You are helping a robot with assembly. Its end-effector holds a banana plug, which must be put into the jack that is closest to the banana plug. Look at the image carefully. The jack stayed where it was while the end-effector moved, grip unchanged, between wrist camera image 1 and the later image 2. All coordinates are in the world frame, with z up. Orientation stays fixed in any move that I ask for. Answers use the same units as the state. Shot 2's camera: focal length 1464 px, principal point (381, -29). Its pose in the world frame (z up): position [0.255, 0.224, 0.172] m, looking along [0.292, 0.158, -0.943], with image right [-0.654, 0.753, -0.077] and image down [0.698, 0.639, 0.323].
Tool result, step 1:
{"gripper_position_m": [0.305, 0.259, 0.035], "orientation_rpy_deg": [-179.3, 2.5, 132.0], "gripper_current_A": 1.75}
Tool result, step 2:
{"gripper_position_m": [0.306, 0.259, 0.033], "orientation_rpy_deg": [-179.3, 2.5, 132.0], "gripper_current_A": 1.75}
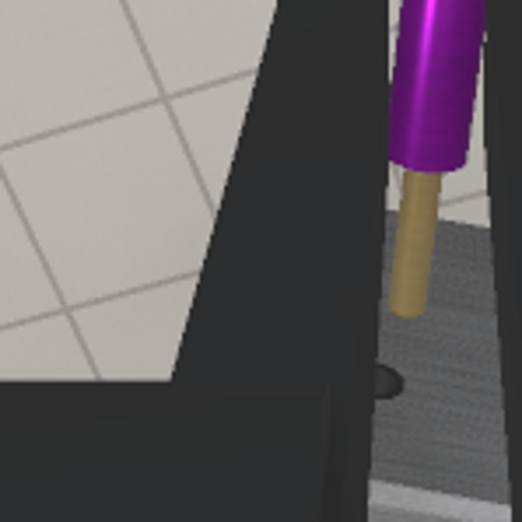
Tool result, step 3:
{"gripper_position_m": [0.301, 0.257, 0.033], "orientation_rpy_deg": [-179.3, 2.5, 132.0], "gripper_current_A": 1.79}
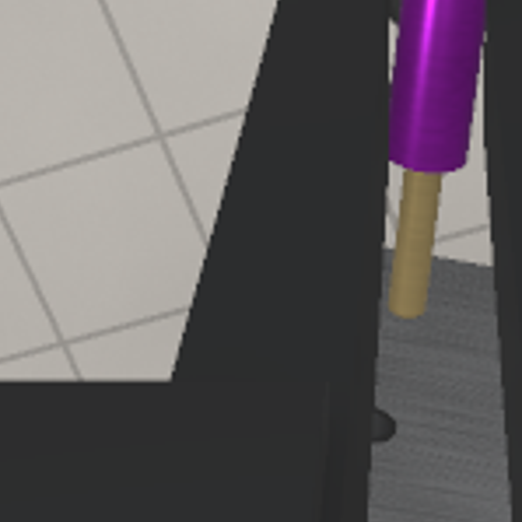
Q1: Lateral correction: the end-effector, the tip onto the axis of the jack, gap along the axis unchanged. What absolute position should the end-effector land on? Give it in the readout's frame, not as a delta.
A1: [0.302, 0.255, 0.035]

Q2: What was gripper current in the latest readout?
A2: 1.79 A

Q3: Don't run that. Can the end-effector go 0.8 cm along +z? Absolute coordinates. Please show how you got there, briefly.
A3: Now at [0.301, 0.257, 0.033]
Move by [0.000, 0.000, 0.008]
x: 0.301 + 0.000 = 0.301
y: 0.257 + 0.000 = 0.257
z: 0.033 + 0.008 = 0.041
So: [0.301, 0.257, 0.041]
